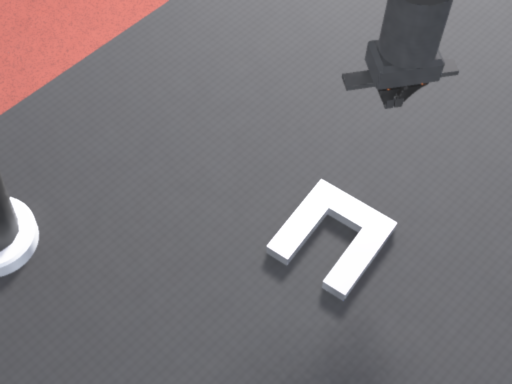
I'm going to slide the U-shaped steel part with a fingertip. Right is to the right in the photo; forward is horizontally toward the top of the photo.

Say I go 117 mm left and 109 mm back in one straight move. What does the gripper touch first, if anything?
Nothing
